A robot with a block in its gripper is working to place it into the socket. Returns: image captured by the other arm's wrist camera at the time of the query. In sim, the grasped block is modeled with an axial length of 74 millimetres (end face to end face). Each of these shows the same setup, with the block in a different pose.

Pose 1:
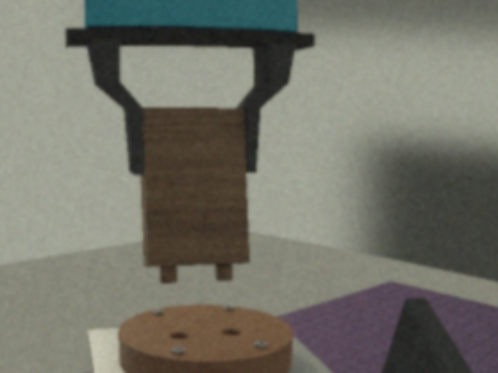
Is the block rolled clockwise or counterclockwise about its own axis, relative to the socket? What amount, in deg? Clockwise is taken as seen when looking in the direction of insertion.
0°
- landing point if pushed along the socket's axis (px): (196,339)
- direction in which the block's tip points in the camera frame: [0.04, 1.00, 0.08]

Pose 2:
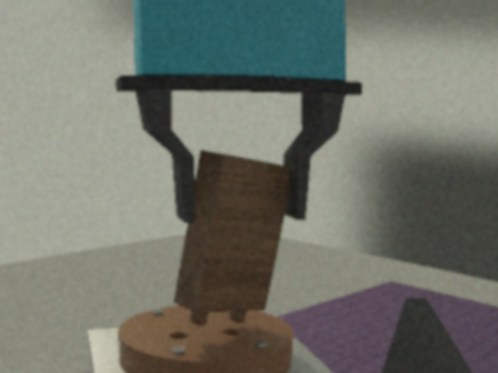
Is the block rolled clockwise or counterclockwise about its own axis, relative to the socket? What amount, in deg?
counterclockwise, 29°
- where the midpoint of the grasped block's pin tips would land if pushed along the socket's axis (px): (217,332)
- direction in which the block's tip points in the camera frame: [-0.16, 0.96, 0.25]

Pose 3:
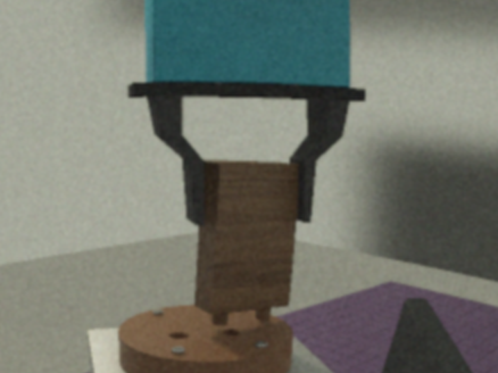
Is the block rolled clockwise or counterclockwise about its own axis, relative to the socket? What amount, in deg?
counterclockwise, 18°
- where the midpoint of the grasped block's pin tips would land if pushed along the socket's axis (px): (241,325)
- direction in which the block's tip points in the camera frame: [-0.04, 0.96, 0.28]

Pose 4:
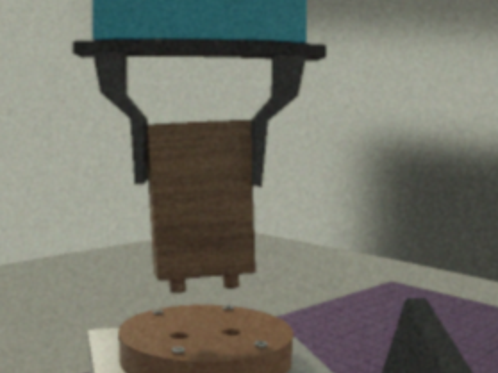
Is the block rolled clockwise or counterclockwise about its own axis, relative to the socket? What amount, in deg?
clockwise, 2°
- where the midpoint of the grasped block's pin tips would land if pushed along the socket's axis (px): (204,331)
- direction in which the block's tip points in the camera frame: [0.06, 0.96, 0.27]

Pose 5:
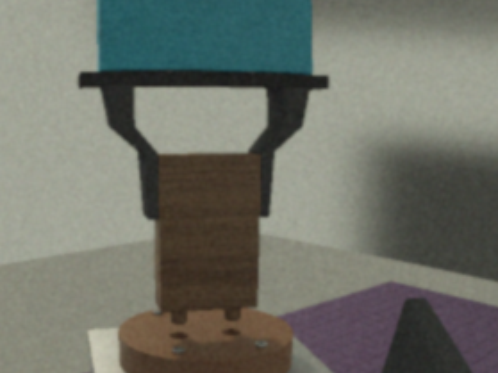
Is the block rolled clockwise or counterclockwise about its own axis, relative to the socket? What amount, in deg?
0°
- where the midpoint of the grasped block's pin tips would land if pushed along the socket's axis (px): (205,333)
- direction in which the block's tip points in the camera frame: [0.02, 0.96, 0.28]

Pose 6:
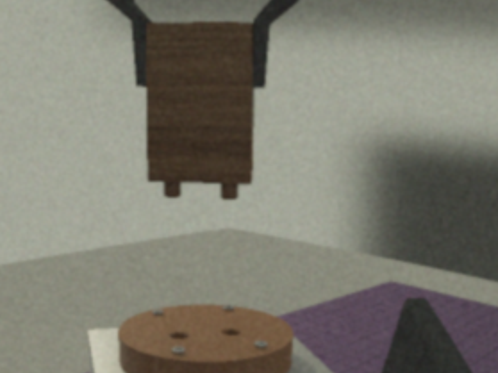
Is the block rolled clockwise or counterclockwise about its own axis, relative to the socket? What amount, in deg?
clockwise, 20°
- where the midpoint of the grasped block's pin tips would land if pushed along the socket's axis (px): (200,333)
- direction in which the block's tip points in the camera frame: [0.00, 0.95, 0.32]

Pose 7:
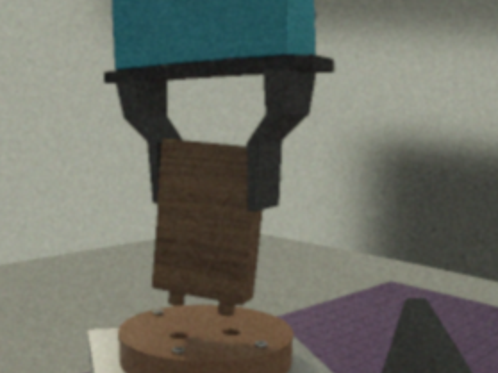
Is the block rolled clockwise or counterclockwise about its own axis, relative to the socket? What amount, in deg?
clockwise, 35°
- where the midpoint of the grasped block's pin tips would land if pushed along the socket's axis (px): (200,331)
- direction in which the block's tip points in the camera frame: [-0.07, 0.96, 0.27]
